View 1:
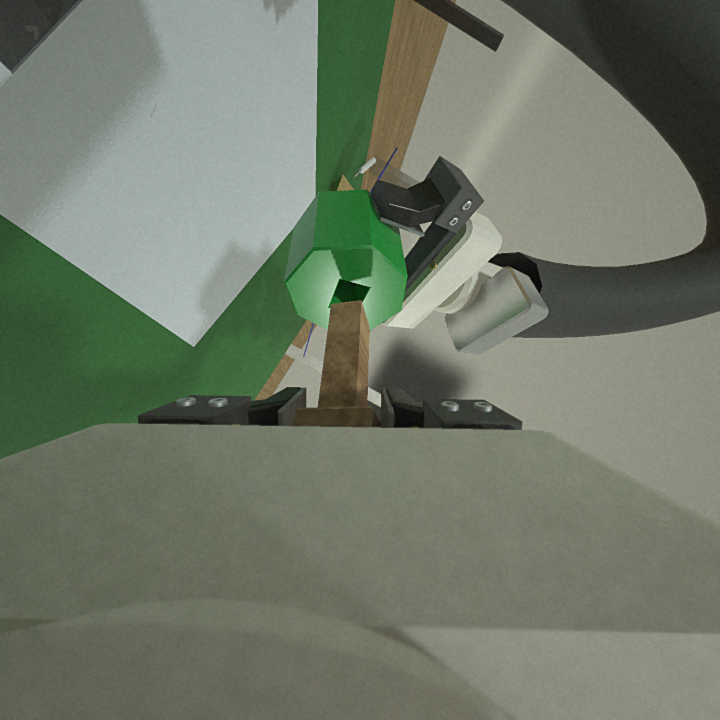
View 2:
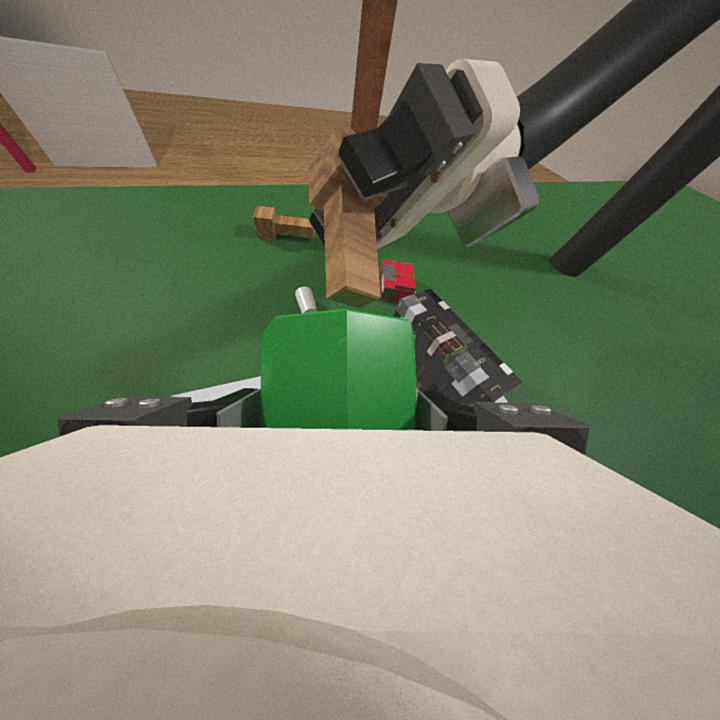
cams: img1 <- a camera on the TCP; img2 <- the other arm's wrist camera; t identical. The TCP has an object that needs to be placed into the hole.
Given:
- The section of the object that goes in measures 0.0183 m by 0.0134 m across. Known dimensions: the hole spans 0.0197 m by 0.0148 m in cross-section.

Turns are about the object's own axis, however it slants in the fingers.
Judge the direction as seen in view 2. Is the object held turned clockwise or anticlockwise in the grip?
Clockwise

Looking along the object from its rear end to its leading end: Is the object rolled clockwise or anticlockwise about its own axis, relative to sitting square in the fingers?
Anticlockwise

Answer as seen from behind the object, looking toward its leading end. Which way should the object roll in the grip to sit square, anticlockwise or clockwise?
Clockwise
